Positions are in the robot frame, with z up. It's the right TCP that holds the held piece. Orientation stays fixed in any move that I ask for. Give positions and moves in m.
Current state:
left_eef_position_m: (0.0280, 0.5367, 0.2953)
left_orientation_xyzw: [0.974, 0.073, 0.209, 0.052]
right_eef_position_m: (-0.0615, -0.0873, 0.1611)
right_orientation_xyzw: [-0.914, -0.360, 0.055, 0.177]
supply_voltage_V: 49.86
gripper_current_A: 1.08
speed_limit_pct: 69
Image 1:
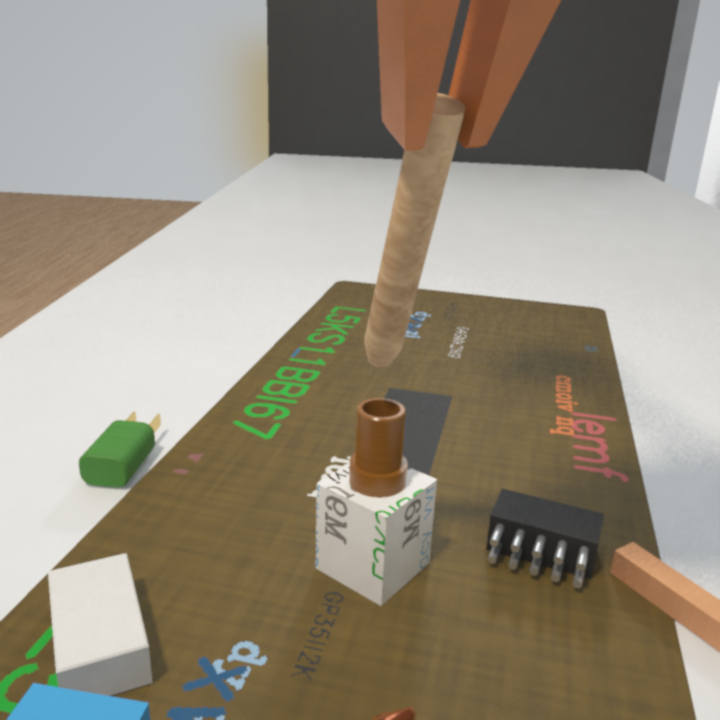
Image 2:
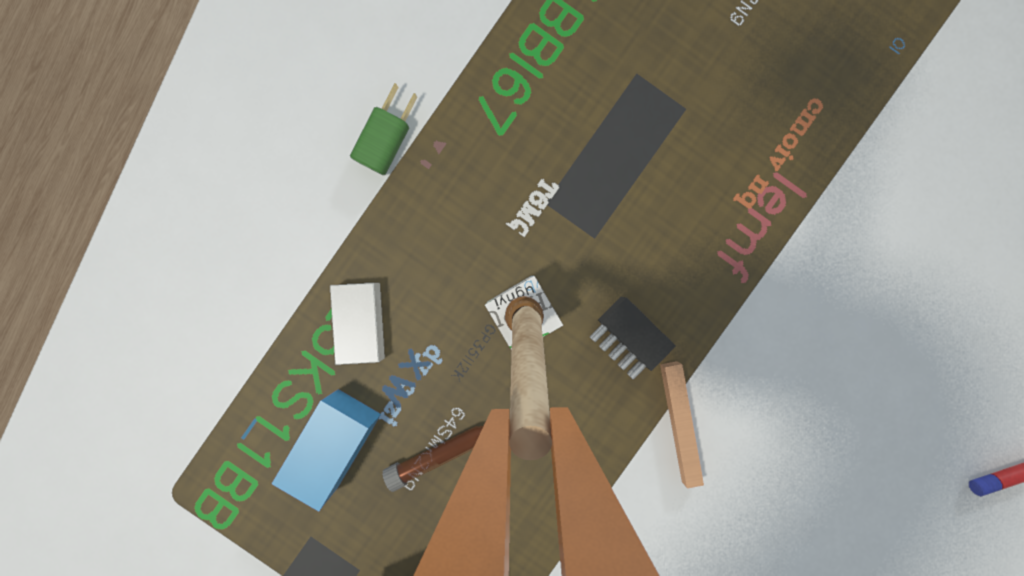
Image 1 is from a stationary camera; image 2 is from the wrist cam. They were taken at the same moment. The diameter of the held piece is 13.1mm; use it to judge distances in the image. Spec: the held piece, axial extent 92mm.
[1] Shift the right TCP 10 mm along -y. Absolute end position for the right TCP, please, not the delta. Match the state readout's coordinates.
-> (-0.0615, -0.0973, 0.1611)
